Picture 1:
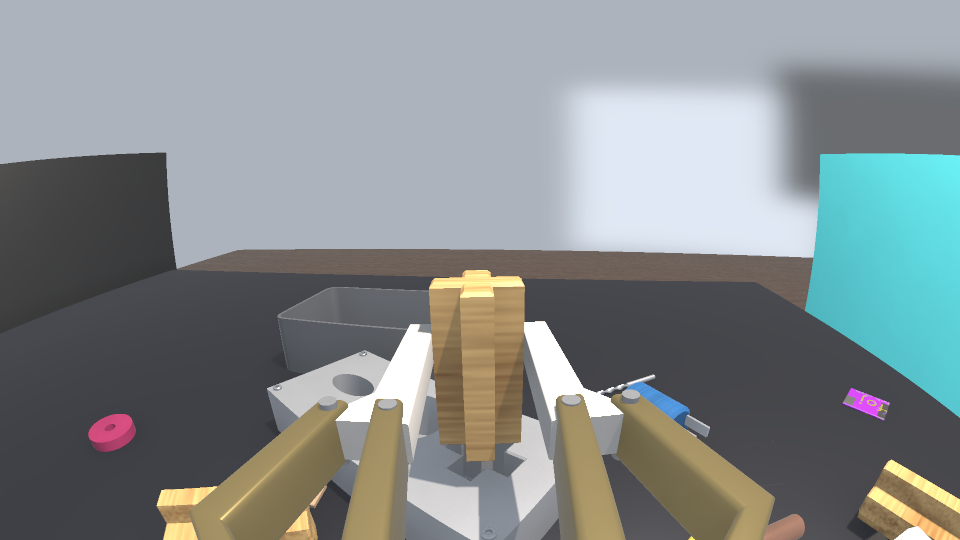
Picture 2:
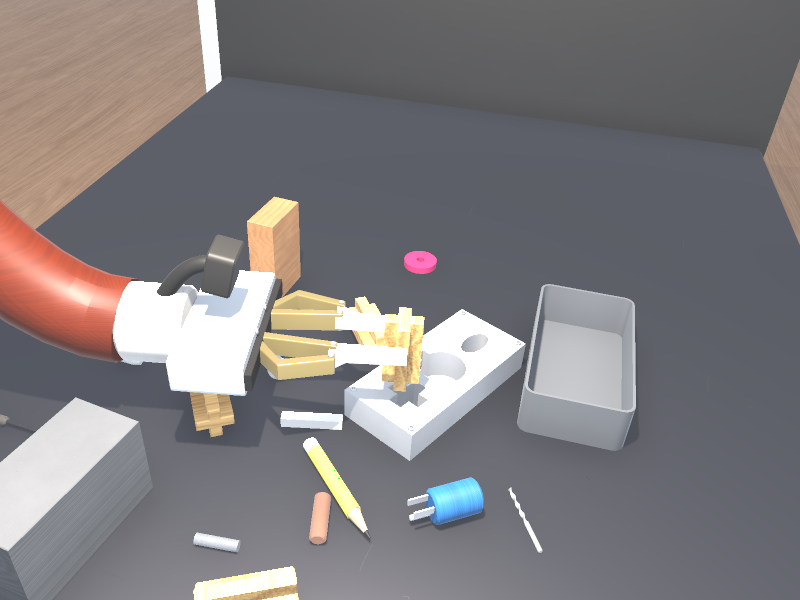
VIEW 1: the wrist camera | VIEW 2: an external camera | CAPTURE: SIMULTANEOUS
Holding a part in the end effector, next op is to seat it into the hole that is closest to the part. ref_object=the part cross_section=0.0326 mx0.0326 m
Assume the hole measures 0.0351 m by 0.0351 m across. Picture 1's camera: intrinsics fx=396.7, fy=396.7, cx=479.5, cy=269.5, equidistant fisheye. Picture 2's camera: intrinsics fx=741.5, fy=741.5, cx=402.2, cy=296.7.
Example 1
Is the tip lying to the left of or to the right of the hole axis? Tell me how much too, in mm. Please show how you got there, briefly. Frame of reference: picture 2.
Tip at (400, 379), hole at (407, 393)
Gap along the axis ≈ 14.3 mm
Pushed straight in, it lands at (399, 391)
Its miss has a component of 8.6 px left
Scale that way ≈ 1.12 px/mm
Offset = 8.6 / 1.12 = 7.7 mm
Answer: left, 7.7 mm

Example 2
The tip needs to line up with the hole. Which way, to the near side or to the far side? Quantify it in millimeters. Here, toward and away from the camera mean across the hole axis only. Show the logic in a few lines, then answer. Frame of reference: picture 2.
Picture 2: tip at (400, 379), hole at (407, 393)
Picture 1: tip at (480, 438), hole at (483, 452)
Let g be the gap along the axis, d the offset away from picture 2's camera, and s the offset to the right in picture 2
s ≈ -7.7 mm
In picture 2 it looks 11.3 mm out along the axis: 0.73 g + 0.68 d + 0.01 s = 11.3
In picture 1 it looks -1.2 mm across the axis (right is positive): -1.0 d = -1.2
Solving: g = 14.5 mm, d = 1.2 mm
Answer: near side, 1.2 mm
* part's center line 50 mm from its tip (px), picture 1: (477, 327)
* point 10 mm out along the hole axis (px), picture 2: (408, 384)
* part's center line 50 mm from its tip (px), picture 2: (403, 335)
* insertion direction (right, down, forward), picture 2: [-0.06, 0.81, 0.58]
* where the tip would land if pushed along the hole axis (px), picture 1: (480, 463)
